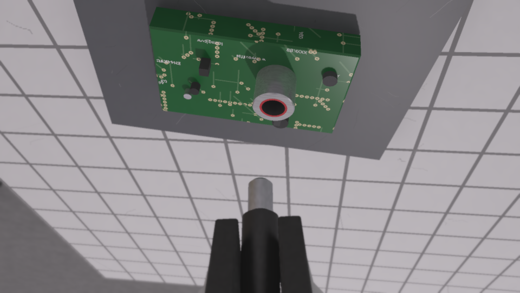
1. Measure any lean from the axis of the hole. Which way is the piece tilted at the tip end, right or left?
Left

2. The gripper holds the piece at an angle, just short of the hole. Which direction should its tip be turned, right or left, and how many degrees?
Right, 6 degrees

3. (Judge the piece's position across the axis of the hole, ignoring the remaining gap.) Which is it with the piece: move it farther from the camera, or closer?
Move it closer to the camera, 4.4 mm.

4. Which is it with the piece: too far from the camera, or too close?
Too far from the camera, 4.4 mm.

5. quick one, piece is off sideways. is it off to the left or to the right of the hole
to the left

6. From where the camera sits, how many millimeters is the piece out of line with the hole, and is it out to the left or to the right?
1.5 mm, to the left

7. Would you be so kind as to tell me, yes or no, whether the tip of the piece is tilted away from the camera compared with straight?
Yes

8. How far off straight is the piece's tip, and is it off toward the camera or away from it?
2°, away from the camera
